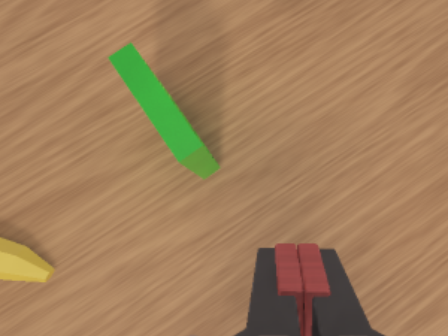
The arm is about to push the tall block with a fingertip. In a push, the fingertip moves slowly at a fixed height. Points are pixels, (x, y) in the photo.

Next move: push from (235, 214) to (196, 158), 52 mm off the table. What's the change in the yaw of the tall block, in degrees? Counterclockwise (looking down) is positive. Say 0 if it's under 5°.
0
